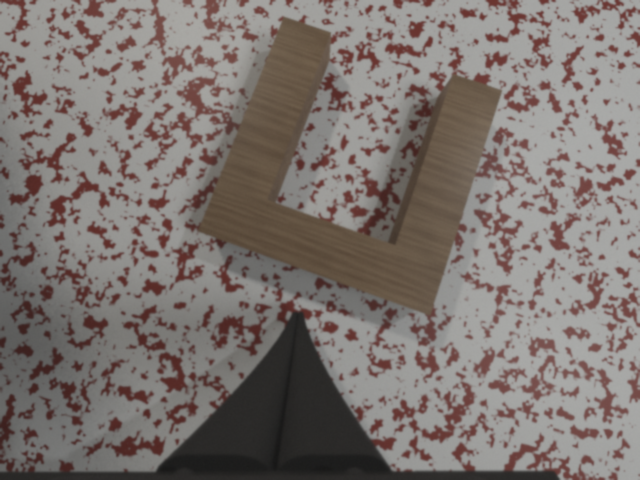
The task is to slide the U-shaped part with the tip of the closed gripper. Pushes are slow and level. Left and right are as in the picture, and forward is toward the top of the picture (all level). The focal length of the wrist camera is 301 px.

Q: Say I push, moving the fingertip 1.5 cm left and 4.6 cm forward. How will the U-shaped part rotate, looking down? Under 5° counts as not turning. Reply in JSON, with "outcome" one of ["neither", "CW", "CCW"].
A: {"outcome": "CW"}

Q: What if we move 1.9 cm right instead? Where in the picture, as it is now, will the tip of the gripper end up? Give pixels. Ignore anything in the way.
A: (337, 319)

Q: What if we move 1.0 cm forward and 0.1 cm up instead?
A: (297, 297)
